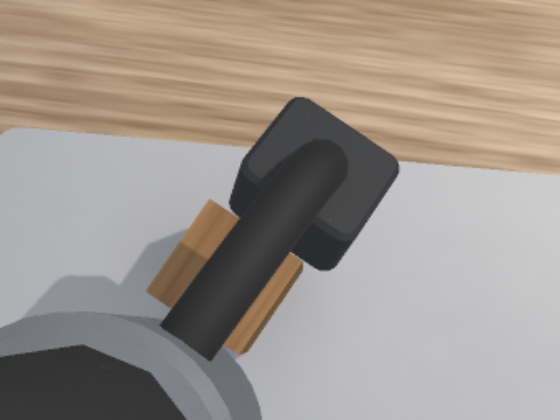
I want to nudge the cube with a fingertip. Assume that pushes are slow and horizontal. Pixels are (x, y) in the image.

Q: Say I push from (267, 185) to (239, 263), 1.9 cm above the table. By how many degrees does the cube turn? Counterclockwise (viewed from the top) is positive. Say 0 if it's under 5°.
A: 0

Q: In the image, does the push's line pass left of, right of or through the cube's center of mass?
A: Through it

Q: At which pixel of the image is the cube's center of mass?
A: (229, 279)
